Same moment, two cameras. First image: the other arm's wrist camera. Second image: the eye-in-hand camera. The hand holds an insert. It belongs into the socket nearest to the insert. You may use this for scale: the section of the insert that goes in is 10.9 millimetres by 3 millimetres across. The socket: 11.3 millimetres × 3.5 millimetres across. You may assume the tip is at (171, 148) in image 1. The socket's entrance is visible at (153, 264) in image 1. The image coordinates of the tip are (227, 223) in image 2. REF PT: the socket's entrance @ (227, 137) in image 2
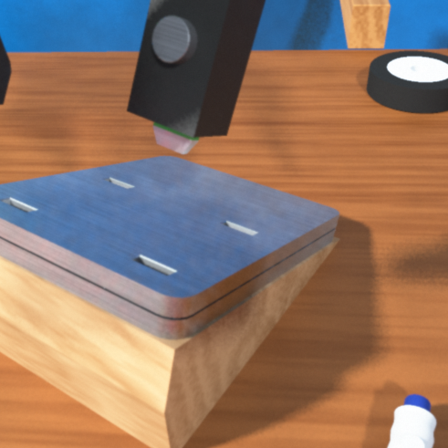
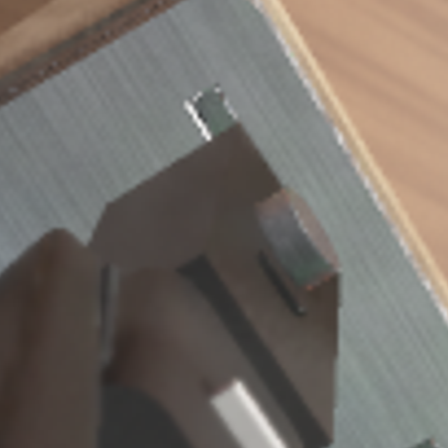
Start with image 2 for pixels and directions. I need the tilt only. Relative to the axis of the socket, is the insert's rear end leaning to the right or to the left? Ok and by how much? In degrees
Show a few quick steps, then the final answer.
Tip at (227, 223)
50 mm back along its center line: (185, 395)
If it were straight, that would be at (252, 416)
The difference has a component of 63.3 px to the left
At about 13.05 px/mm, that's 63.3 / 13.05 = 4.9 mm
Its rear end leans asin(4.9 / 50) = 6° that way, so its tip points to the right
Answer: 6° left

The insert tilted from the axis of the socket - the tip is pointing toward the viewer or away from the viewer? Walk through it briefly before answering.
Tip at (227, 223)
50 mm back along its center line: (185, 395)
If it were straight, that would be at (252, 416)
The difference has a component of 28.7 px toward the viewer
At about 12.15 px/mm, that's 28.7 / 12.15 = 2.4 mm
Its rear end leans asin(2.4 / 50) = 3° that way, so its tip points away from the viewer
Answer: away

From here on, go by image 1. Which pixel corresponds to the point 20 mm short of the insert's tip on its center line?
(193, 61)

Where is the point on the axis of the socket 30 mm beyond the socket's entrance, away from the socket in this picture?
(169, 147)

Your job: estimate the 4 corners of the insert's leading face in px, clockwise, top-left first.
(156, 143), (161, 143), (186, 153), (182, 154)

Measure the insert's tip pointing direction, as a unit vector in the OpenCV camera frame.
[-0.27, 0.90, 0.35]

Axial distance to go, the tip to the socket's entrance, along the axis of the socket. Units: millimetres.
29.4 mm

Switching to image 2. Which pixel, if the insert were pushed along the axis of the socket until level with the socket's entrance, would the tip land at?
(217, 145)

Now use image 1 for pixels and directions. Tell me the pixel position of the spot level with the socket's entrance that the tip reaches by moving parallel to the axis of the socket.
(156, 262)
